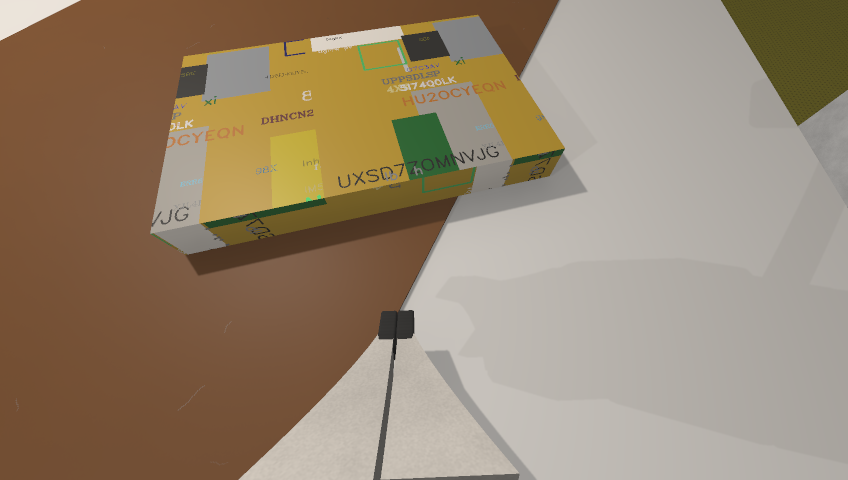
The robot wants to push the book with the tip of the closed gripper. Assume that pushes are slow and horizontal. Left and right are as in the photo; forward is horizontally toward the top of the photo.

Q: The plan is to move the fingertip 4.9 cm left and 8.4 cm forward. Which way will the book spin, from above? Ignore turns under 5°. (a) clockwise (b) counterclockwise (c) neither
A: a

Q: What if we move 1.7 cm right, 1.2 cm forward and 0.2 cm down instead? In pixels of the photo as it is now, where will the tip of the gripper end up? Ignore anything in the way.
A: (436, 291)

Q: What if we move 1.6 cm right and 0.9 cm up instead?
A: (435, 311)

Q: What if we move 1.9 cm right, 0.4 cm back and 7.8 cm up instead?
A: (464, 242)

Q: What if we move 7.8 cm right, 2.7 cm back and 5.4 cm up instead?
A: (711, 375)

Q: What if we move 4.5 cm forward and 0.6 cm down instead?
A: (402, 233)

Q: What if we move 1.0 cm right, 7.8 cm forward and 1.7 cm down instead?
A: (422, 194)

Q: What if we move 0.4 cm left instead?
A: (388, 317)
